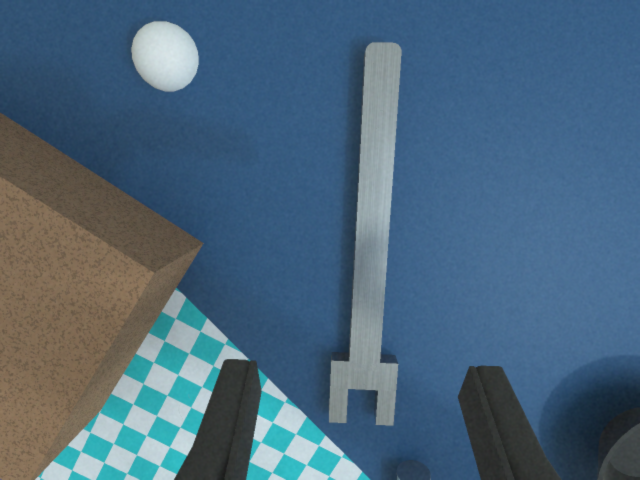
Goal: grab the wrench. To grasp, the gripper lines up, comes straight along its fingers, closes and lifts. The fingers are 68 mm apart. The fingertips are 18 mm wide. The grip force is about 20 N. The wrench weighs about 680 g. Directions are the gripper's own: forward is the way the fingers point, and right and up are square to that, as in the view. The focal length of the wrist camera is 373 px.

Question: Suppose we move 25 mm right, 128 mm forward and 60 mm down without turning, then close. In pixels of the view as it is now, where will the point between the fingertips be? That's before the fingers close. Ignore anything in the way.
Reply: [381, 267]

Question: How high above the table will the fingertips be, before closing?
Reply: 7 mm

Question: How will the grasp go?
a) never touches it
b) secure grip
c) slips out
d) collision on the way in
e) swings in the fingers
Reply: b
